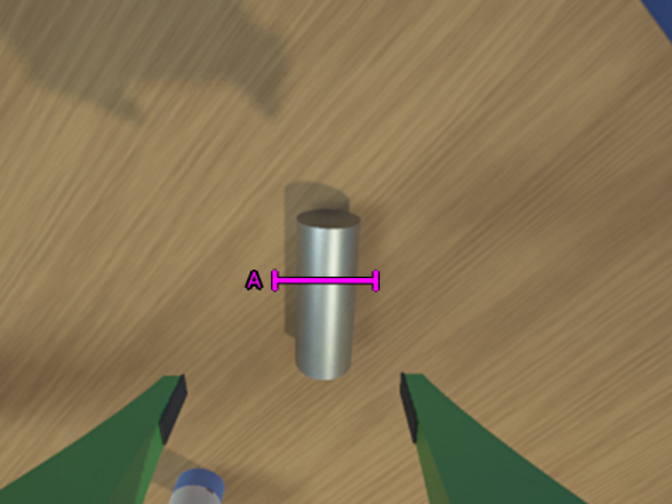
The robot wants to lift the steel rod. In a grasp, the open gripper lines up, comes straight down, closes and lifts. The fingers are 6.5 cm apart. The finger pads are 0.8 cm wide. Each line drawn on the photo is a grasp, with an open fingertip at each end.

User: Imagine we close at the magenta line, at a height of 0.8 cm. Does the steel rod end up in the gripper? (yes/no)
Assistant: yes
